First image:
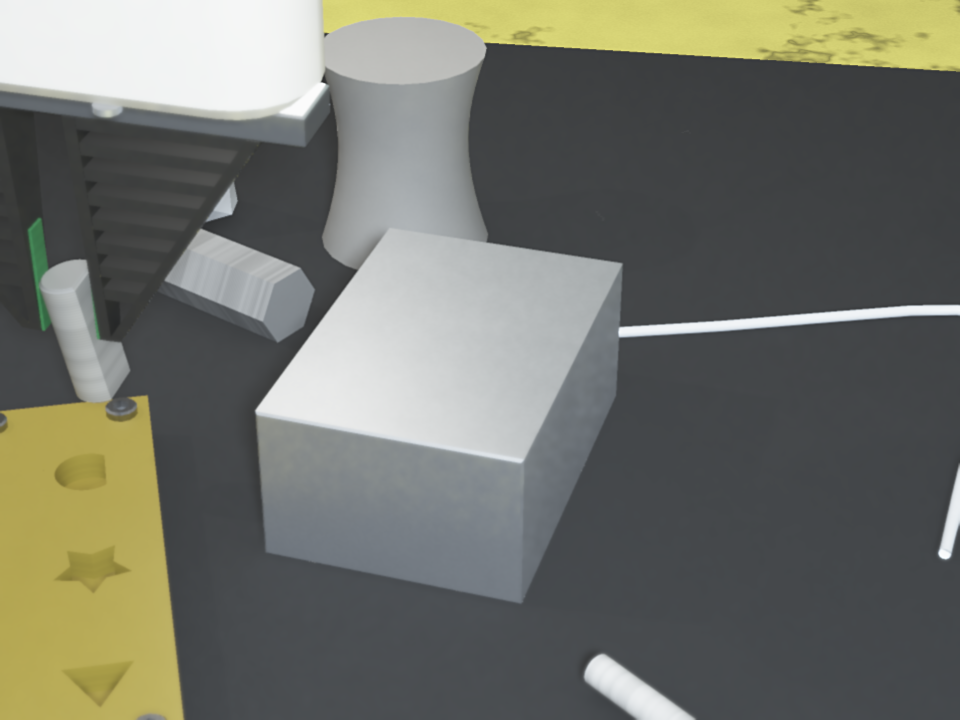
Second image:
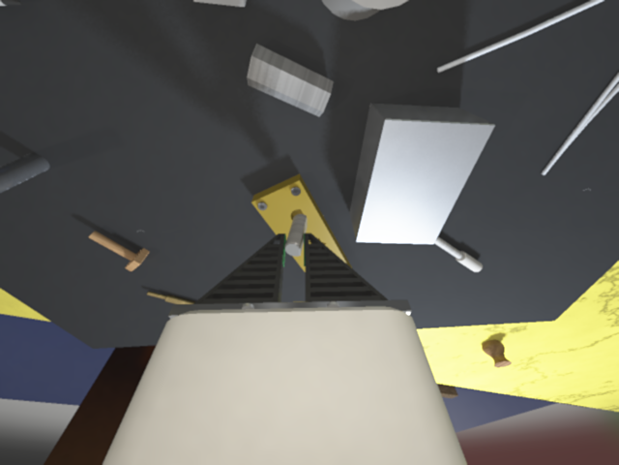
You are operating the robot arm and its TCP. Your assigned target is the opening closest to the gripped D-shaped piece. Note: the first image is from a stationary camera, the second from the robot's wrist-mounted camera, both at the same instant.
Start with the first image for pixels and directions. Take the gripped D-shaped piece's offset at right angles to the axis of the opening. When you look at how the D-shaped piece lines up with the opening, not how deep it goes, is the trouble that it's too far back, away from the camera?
Yes
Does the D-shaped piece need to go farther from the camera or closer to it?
Closer to the camera, by 6 mm.
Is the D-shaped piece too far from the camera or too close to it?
Too far from the camera, by 6 mm.
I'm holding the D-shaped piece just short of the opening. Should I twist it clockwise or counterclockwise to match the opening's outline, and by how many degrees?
Counterclockwise, 26 degrees.
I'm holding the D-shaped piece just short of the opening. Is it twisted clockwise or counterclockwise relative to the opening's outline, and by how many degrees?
Clockwise, 26 degrees.
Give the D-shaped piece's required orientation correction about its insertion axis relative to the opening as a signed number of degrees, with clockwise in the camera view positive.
-26°
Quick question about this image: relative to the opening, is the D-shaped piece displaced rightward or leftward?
It's displaced rightward.
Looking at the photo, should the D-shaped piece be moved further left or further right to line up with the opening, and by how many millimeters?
Further left, 6 mm
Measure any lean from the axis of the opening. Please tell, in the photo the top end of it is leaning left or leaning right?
left
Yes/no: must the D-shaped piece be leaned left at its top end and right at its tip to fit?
no
